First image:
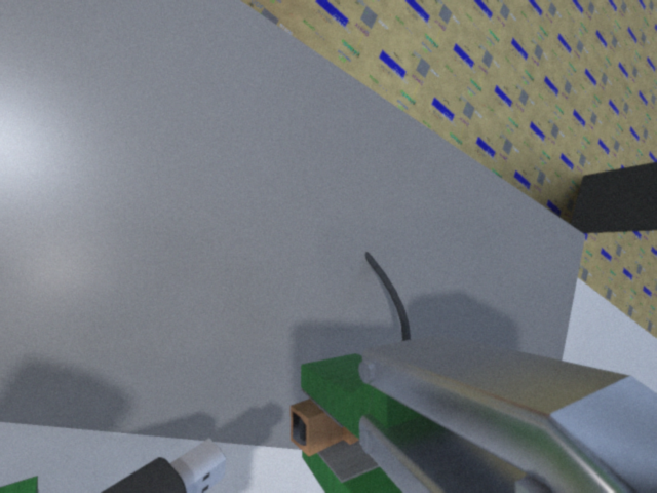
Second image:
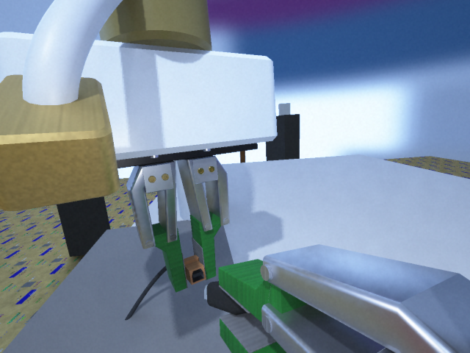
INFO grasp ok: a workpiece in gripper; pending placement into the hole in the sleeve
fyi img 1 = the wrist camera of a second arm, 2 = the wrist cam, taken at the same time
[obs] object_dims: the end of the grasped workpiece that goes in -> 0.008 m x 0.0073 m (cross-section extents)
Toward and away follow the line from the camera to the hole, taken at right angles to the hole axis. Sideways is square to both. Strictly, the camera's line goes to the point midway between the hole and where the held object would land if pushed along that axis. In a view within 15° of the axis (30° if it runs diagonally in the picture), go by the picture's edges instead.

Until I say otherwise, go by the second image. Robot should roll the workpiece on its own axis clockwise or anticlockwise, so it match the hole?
anticlockwise
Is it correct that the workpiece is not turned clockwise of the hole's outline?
No
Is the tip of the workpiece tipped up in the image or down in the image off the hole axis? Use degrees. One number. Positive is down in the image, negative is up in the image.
17
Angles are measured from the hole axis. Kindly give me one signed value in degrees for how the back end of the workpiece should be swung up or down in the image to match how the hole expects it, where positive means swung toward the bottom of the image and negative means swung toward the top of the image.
+17°
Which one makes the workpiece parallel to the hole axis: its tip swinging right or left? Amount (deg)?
2 deg right
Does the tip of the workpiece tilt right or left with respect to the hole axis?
Left
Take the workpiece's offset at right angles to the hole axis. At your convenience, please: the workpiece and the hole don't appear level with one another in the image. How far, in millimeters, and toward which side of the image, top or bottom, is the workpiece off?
Toward the bottom, 1.6 mm
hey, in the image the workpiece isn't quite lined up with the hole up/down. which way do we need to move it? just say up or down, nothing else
up
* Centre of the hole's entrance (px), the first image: (299, 429)
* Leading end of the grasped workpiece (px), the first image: (217, 458)
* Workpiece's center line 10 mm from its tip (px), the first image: (180, 485)
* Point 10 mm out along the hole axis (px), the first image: (269, 442)
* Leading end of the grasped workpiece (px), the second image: (210, 291)
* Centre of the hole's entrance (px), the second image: (197, 275)
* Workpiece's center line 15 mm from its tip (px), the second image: (220, 293)
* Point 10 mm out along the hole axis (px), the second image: (202, 280)
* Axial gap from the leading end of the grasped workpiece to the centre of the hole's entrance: 0.0243 m
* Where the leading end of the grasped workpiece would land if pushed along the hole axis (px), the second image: (197, 277)
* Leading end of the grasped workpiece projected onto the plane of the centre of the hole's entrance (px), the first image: (296, 425)
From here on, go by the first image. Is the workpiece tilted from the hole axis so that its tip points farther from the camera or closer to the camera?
Farther
